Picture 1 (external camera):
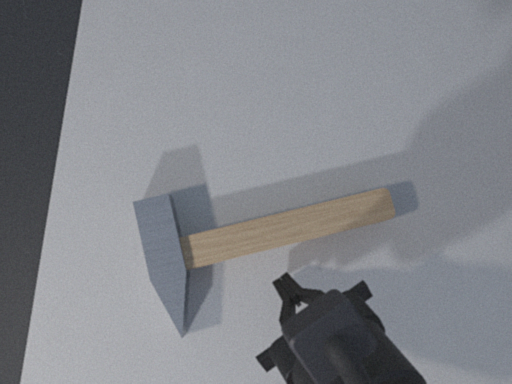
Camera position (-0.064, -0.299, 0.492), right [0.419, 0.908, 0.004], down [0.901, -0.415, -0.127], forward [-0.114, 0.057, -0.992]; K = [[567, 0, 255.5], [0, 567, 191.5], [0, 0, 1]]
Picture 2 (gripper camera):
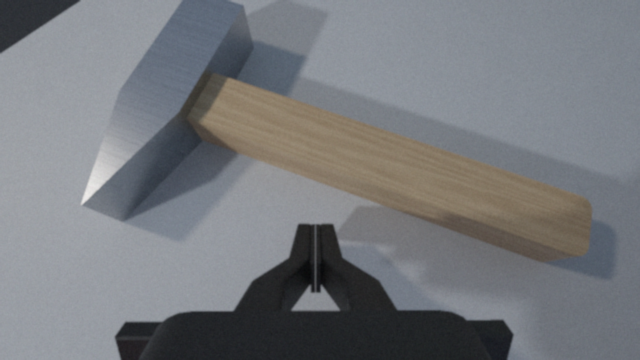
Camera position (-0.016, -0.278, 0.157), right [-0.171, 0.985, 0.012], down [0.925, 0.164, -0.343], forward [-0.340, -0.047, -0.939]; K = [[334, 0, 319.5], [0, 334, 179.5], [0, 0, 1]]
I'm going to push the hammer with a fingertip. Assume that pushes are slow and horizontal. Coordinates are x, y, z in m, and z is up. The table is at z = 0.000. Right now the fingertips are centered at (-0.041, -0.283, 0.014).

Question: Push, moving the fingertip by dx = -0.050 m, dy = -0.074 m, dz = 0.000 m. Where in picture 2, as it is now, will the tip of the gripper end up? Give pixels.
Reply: (185, 110)

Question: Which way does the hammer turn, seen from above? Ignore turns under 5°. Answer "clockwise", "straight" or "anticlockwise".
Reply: straight
